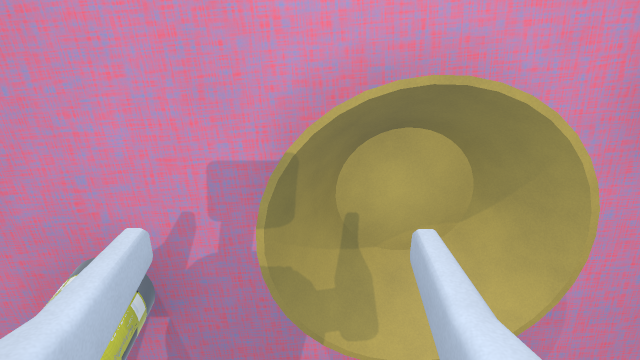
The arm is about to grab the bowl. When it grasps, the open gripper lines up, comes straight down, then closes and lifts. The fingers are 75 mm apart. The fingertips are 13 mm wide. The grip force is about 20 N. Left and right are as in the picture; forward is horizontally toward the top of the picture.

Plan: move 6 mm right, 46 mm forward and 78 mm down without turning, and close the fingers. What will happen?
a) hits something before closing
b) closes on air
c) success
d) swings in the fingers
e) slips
b

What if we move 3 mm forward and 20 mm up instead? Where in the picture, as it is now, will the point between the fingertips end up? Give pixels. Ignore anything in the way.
(274, 280)

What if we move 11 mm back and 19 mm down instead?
(286, 240)

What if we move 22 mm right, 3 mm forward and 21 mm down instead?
(351, 202)
